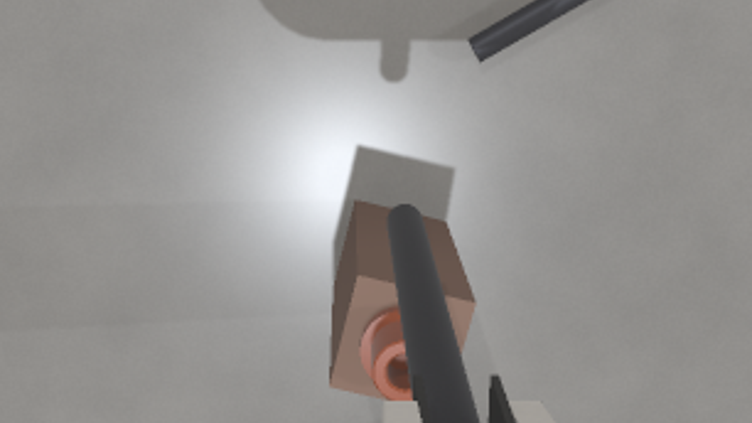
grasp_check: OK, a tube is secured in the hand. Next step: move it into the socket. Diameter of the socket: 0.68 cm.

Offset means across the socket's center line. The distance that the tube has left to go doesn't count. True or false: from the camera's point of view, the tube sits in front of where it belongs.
True
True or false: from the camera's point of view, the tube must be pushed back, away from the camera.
True
